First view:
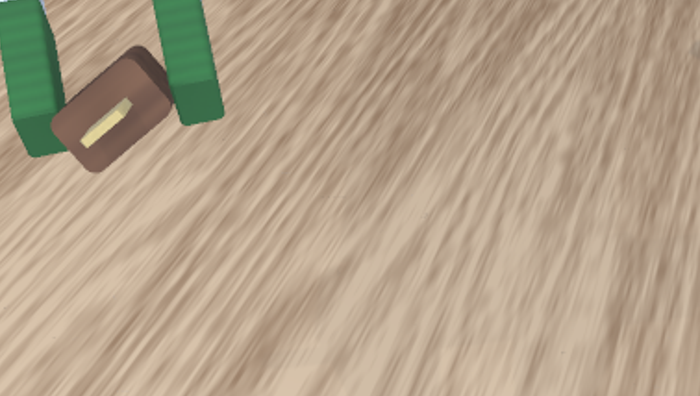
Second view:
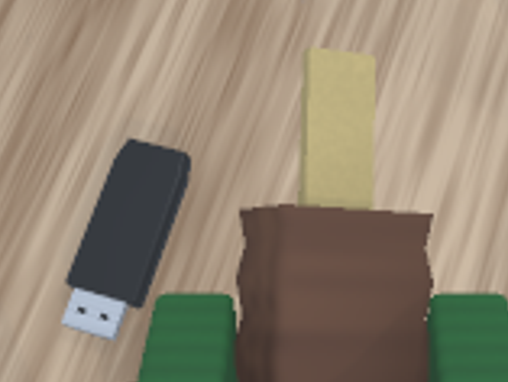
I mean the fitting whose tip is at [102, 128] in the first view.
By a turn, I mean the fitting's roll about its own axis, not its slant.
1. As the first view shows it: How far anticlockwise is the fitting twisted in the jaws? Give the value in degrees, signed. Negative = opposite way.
28
